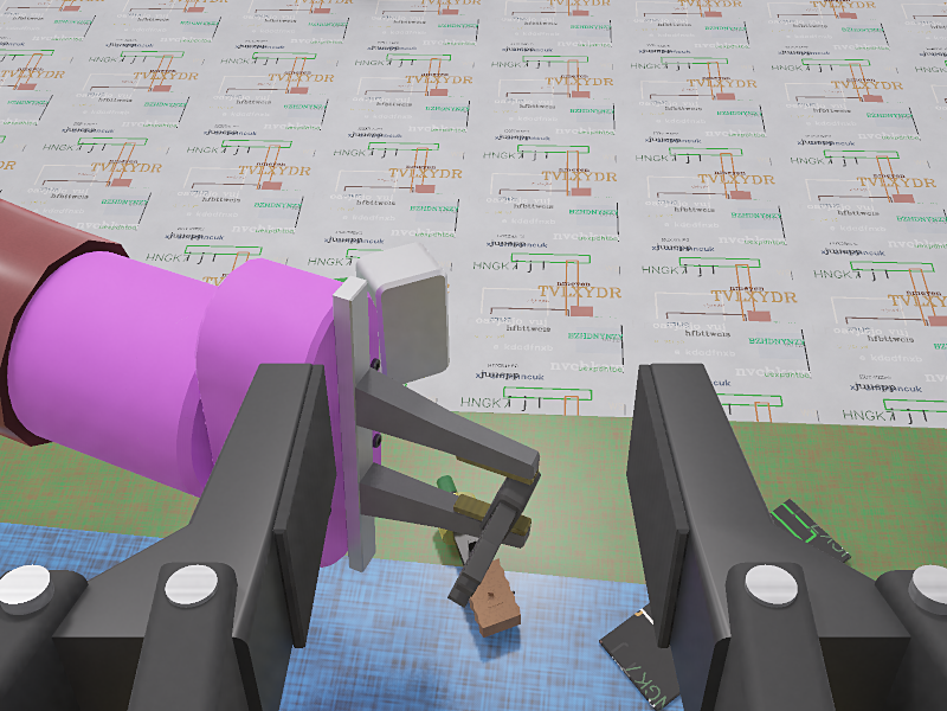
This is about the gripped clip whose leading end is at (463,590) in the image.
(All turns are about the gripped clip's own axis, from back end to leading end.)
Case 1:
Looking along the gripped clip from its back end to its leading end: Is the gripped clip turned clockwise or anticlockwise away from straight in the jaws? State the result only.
anticlockwise
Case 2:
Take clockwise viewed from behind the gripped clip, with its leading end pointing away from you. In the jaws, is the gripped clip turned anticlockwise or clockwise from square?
anticlockwise
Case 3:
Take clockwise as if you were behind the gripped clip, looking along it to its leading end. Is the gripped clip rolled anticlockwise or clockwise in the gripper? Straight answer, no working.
anticlockwise
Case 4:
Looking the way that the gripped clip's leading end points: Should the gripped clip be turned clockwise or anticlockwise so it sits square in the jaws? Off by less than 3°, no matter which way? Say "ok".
clockwise
